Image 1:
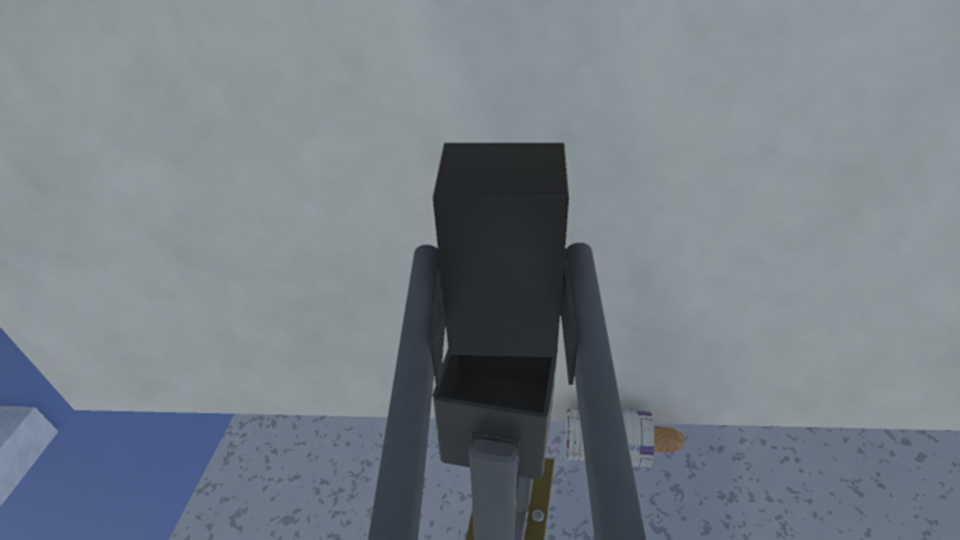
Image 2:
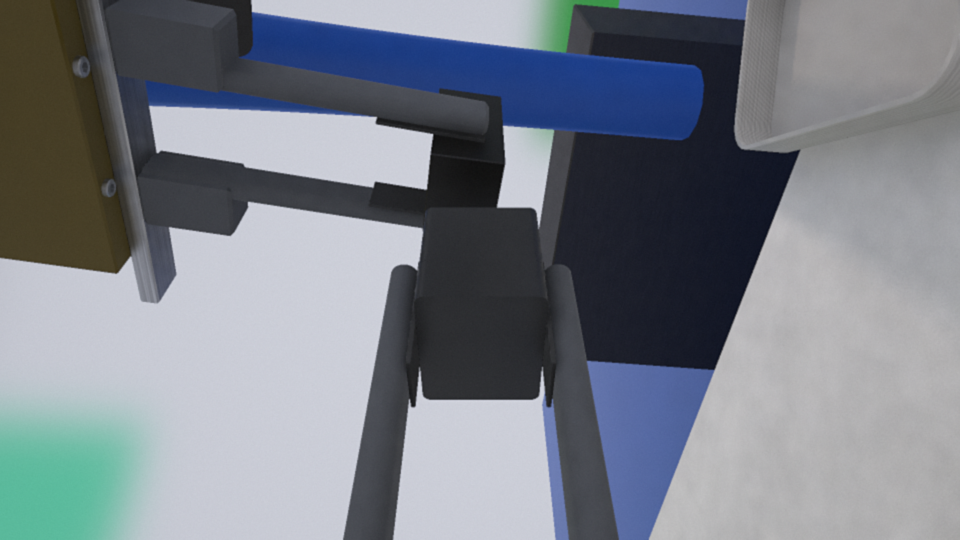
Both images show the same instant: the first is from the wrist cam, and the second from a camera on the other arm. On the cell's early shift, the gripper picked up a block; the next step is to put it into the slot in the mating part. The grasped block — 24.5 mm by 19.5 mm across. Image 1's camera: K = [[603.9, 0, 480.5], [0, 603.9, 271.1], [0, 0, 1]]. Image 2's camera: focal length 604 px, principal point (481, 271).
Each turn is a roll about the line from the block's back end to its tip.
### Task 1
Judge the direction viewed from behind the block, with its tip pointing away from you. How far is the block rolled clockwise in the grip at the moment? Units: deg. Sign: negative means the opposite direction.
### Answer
2.3
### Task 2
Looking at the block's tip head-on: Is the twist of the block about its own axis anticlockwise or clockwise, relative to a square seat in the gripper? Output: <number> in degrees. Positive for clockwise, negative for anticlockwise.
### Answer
-2.3
